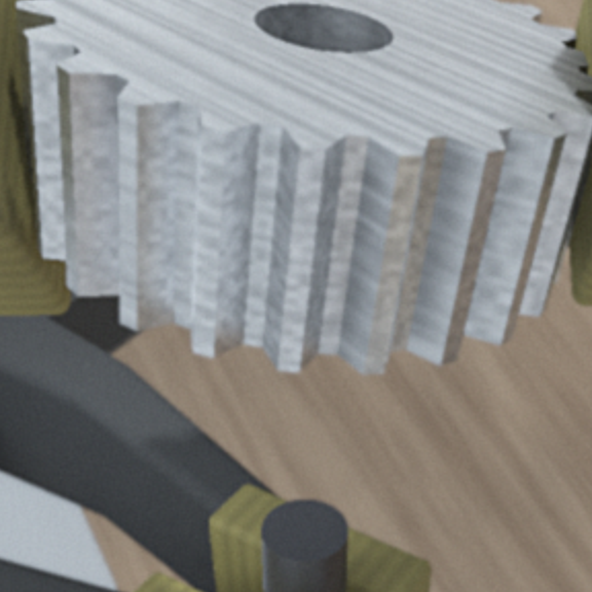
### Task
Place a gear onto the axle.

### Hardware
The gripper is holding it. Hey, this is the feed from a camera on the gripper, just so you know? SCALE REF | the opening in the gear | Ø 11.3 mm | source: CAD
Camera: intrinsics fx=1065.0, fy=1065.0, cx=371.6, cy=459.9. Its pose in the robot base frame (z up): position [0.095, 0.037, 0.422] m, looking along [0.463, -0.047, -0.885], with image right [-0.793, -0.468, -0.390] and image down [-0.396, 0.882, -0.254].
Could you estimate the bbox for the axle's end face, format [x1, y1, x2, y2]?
[261, 499, 348, 561]
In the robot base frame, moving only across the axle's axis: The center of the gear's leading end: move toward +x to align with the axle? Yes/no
no
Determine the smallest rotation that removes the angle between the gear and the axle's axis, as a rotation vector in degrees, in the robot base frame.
[-5, 3, 2]
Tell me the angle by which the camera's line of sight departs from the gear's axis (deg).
62.7
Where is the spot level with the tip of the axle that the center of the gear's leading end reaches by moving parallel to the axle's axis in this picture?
(303, 454)
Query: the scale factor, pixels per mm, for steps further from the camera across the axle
7.1
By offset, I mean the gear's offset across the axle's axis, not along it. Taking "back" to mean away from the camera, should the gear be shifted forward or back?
forward
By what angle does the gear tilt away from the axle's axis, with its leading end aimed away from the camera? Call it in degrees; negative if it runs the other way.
-1.8
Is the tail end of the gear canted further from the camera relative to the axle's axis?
yes
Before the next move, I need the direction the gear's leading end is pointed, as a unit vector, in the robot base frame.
[0.10, 0.71, -0.70]
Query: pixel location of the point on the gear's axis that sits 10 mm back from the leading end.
(314, 115)
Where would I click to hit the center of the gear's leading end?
(303, 222)
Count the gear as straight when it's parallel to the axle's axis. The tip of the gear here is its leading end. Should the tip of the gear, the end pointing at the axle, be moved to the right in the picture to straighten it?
Yes
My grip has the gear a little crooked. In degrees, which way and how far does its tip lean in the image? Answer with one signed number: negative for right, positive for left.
5.8°
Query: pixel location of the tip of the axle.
(305, 529)
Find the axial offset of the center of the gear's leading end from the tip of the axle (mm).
28
